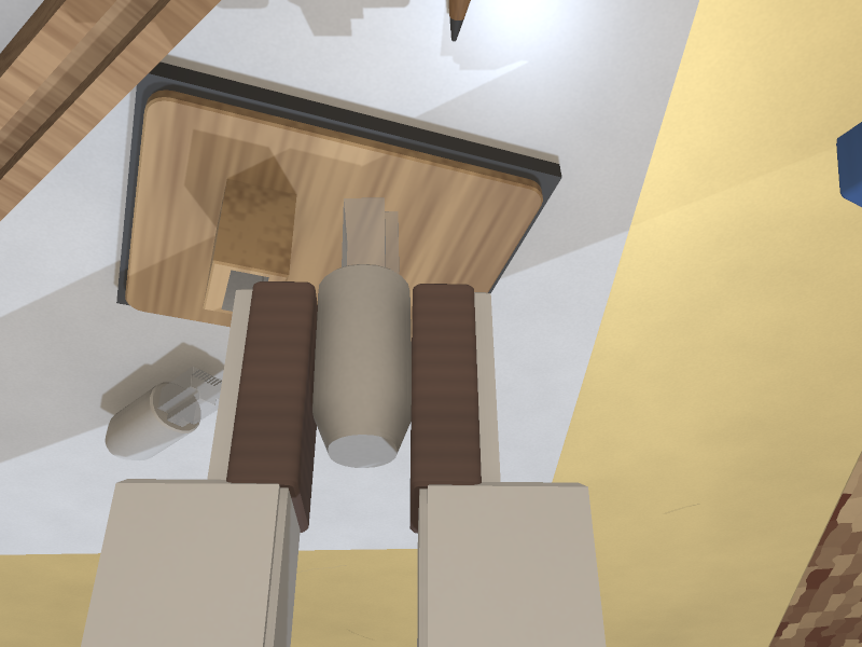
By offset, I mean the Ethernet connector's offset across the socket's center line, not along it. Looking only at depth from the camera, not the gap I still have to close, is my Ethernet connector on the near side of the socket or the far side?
It's on the near side.
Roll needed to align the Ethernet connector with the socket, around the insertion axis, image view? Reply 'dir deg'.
cw 18
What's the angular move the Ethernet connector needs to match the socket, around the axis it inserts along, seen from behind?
18 degrees clockwise
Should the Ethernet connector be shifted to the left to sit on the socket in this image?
Yes
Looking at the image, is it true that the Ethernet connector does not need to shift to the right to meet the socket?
Yes
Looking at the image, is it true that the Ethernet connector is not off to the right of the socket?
No
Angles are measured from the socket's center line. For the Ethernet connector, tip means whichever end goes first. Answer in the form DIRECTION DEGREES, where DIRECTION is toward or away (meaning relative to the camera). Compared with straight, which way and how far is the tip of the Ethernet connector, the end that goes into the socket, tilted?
toward 4
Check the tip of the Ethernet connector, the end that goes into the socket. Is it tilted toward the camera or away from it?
Toward the camera
